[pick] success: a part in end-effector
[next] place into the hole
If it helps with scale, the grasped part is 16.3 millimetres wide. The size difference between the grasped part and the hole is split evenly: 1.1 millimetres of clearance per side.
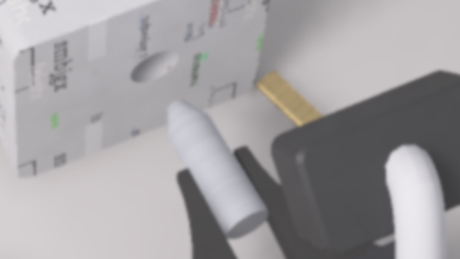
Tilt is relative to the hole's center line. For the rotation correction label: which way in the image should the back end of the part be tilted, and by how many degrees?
Left, 4°
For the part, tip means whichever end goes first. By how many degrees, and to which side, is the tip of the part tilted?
4° to the left
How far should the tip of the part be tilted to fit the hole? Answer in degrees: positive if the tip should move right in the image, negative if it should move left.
+4°
